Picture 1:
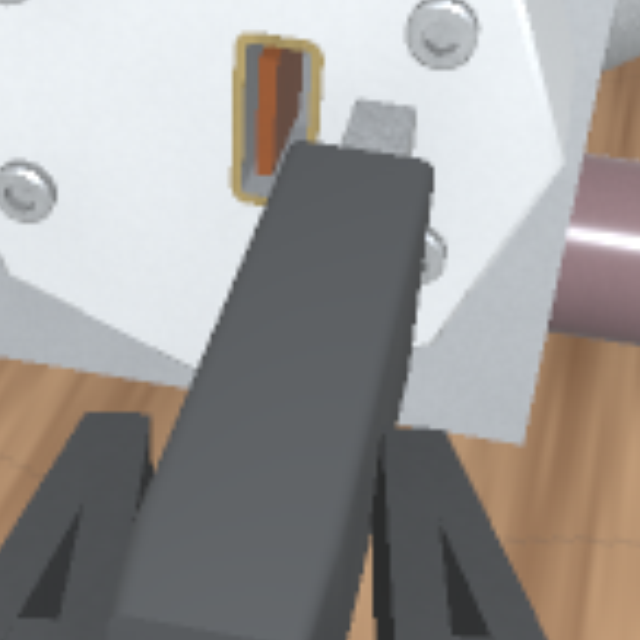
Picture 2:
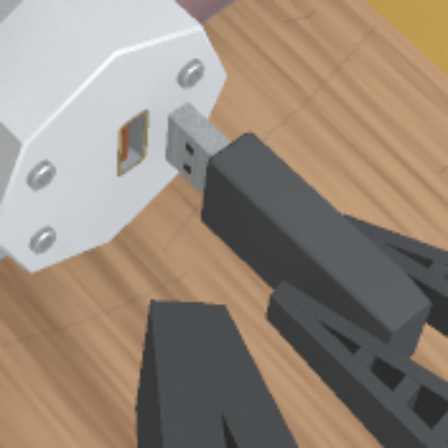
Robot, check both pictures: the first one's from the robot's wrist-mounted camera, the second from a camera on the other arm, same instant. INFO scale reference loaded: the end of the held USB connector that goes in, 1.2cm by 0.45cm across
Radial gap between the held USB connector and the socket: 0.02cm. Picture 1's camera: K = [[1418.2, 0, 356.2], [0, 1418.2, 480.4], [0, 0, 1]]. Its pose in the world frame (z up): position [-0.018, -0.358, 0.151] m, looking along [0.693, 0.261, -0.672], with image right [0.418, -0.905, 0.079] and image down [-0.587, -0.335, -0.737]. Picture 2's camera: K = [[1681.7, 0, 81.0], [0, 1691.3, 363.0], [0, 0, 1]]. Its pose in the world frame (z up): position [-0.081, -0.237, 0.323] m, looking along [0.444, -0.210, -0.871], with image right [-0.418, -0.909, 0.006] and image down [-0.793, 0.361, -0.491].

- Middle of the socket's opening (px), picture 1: (275, 125)
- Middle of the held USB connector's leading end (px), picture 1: (379, 175)
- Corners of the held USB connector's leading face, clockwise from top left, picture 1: (356, 96), (418, 106), (401, 248), (344, 239)
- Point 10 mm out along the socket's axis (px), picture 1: (245, 193)
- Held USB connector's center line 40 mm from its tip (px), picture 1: (265, 546)
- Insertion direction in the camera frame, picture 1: [0.16, -0.65, 0.74]
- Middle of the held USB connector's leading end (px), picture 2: (175, 130)
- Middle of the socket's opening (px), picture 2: (132, 143)
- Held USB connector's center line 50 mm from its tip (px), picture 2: (387, 328)
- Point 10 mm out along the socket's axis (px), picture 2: (172, 181)
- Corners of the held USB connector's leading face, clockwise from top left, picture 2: (167, 115), (188, 101), (183, 145), (164, 158)
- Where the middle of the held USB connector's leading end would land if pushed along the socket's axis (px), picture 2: (169, 124)
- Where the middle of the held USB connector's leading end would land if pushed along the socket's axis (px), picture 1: (382, 165)
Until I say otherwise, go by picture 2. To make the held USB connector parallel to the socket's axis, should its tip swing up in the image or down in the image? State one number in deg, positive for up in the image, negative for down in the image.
0
